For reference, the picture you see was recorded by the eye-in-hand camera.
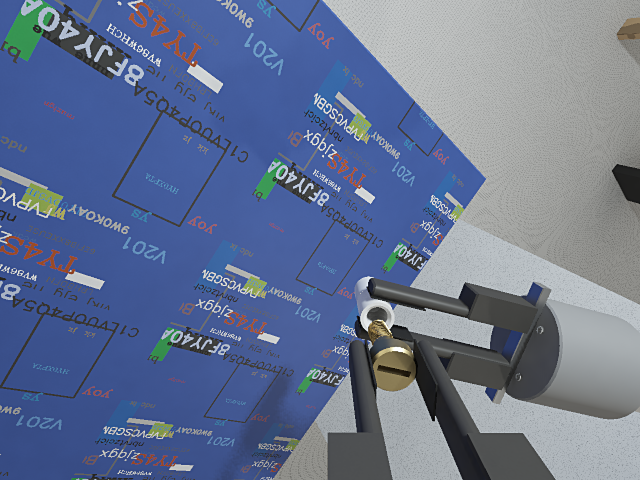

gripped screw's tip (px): [377, 328]
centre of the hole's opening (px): [377, 318]
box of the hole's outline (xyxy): [366, 308, 388, 328]
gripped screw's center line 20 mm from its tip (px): [384, 346]
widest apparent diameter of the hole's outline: 21 px
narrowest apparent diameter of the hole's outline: 19 px
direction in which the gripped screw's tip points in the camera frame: [-0.02, -0.23, 0.97]
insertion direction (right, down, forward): [0.01, -0.24, 0.97]
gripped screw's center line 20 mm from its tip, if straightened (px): [383, 347]
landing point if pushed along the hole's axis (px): [375, 319]
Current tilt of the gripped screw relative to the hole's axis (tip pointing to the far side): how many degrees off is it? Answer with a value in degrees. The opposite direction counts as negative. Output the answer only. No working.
0
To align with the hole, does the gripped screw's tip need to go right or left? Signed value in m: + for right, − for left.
0.002
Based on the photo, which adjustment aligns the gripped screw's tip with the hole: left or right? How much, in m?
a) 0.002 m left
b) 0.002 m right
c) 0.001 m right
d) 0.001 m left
b
